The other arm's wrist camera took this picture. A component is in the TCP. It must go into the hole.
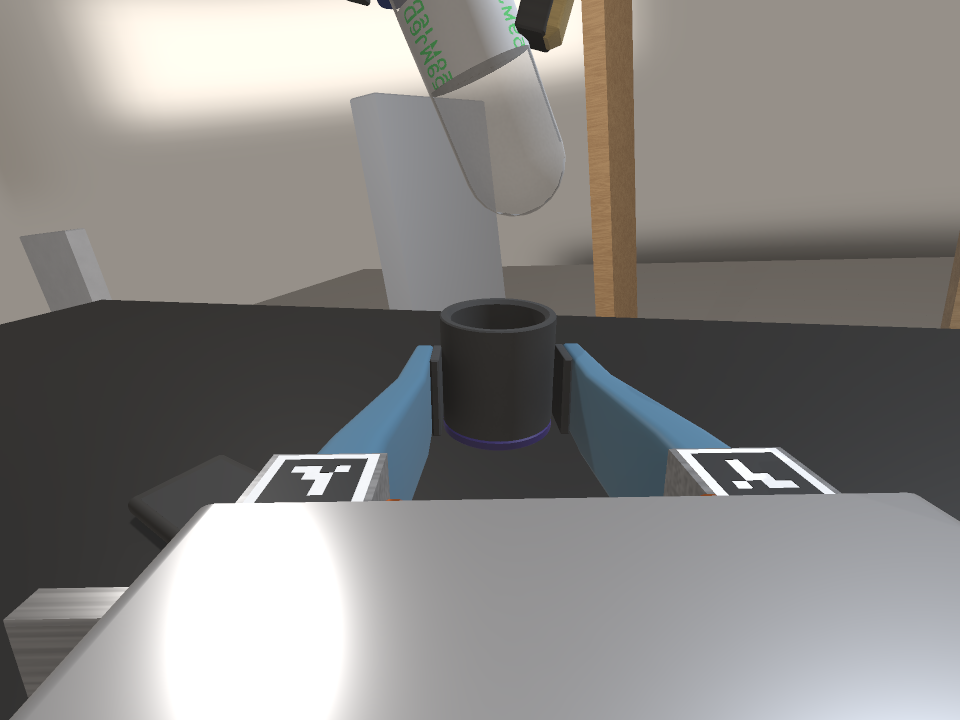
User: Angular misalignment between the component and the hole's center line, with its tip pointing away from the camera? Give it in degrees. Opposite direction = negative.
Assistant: 2
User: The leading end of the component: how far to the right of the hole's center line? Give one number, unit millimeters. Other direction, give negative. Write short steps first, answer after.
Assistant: Tip at (532, 211), hole at (497, 312)
Gap along the axis ≈ 29.2 mm
Pushed straight in, it lands at (528, 314)
Its miss has a component of 31.0 px to the right
Scale that way ≈ 3.4 px/mm
Offset = 31.0 / 3.4 = 9.1 mm
=> 9.1
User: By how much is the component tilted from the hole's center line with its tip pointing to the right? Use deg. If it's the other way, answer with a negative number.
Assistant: 23
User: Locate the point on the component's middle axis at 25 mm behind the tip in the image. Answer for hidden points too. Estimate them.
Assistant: (496, 118)
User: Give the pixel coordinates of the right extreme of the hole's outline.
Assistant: (545, 313)
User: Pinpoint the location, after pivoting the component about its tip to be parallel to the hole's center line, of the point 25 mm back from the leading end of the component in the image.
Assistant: (535, 108)
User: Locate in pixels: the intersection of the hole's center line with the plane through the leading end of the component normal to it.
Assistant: (498, 210)
